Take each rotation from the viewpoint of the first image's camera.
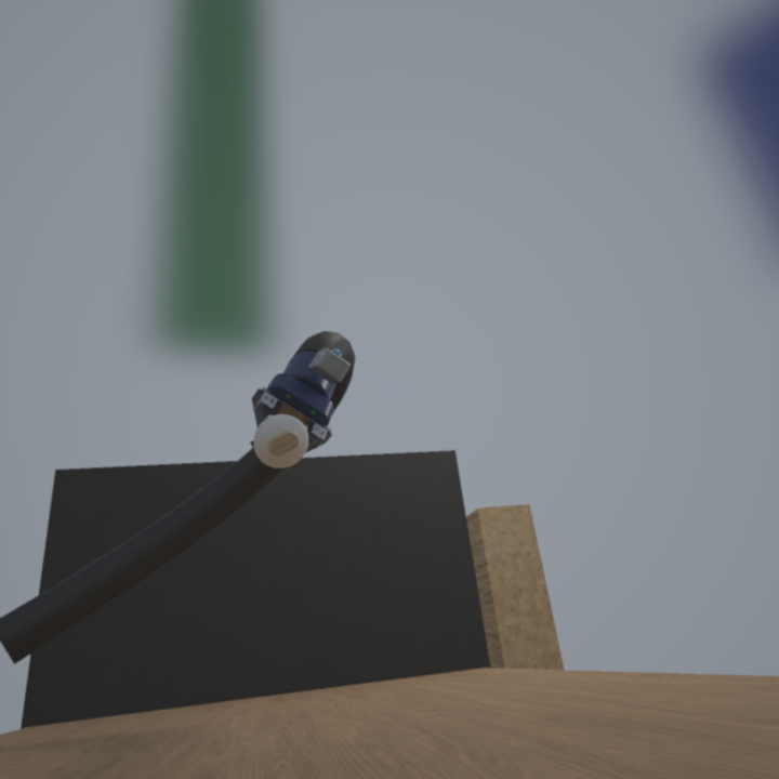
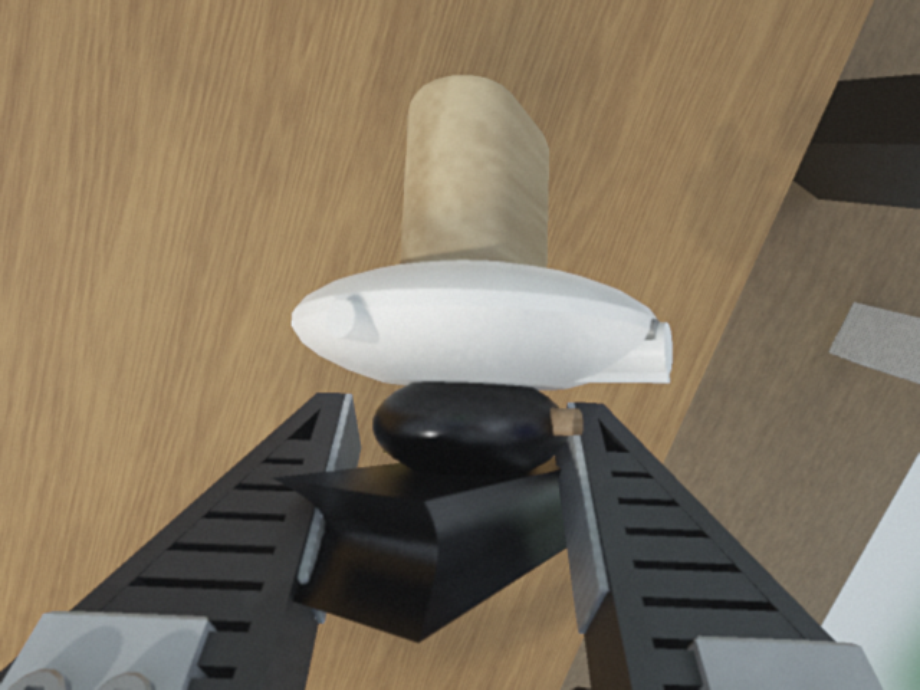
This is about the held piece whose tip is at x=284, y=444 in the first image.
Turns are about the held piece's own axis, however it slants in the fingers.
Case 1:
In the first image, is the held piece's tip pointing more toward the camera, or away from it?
Toward

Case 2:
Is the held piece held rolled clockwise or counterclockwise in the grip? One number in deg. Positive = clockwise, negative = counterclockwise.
31

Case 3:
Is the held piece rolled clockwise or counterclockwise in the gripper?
Clockwise
